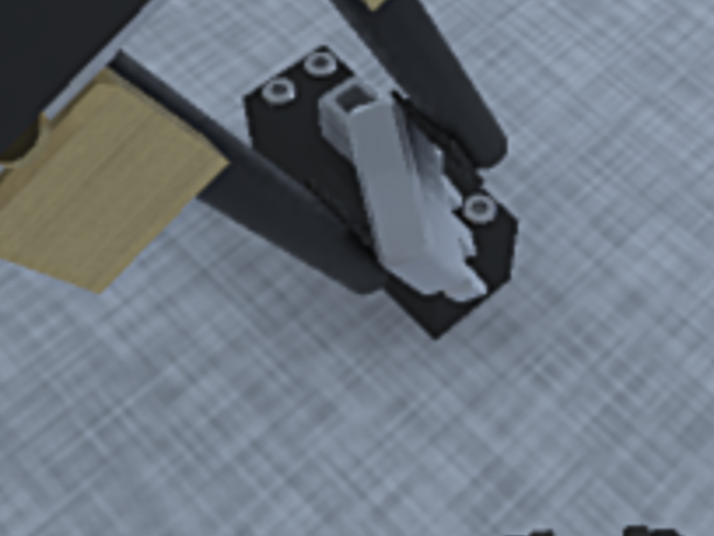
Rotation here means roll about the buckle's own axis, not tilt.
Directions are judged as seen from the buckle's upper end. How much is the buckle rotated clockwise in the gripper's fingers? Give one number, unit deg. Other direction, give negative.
+31

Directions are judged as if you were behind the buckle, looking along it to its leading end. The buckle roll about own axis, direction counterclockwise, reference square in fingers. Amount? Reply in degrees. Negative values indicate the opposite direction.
-31

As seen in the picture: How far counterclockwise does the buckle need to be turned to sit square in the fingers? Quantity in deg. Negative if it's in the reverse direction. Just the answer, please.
+31

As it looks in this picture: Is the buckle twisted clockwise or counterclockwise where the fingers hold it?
clockwise
